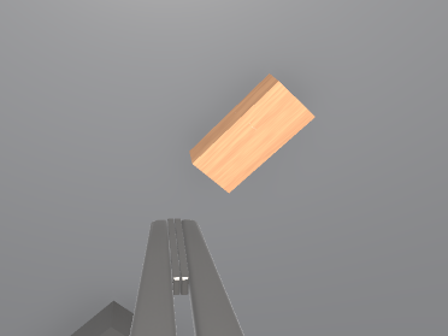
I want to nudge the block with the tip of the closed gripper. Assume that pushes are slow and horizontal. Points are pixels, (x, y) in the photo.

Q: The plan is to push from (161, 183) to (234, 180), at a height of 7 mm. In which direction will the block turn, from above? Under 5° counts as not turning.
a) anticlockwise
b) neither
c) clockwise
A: a
